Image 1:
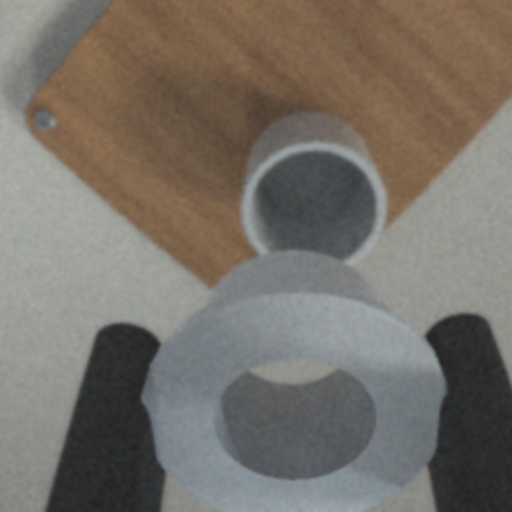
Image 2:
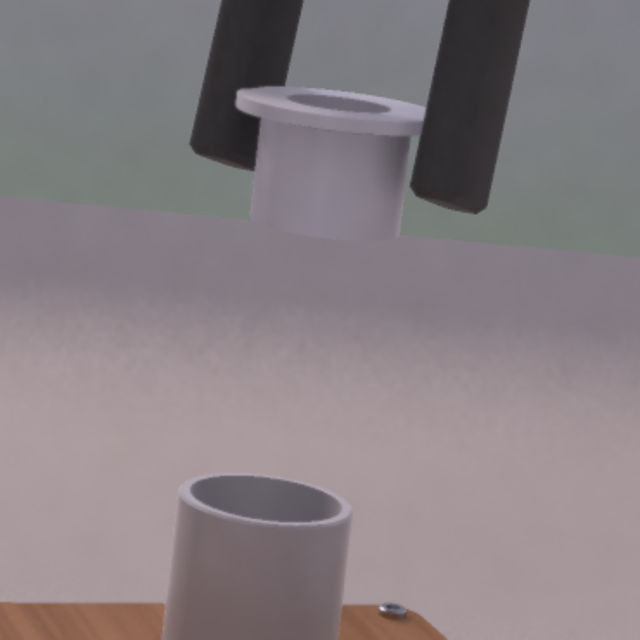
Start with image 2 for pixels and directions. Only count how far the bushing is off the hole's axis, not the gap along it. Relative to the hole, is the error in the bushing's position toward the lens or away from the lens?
Toward the lens
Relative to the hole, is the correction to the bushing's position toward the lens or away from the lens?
Away from the lens
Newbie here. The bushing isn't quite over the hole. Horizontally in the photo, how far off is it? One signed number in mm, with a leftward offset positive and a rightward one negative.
-4 mm
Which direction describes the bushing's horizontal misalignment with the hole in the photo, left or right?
Right
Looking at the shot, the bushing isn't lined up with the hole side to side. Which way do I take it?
Left
